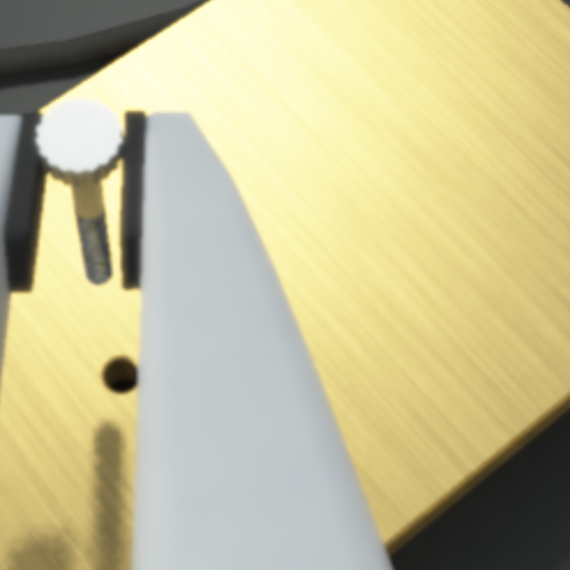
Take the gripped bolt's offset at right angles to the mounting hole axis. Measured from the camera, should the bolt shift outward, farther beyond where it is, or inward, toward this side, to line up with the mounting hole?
Inward
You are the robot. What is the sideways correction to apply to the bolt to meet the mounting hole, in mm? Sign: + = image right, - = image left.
+0.9 mm
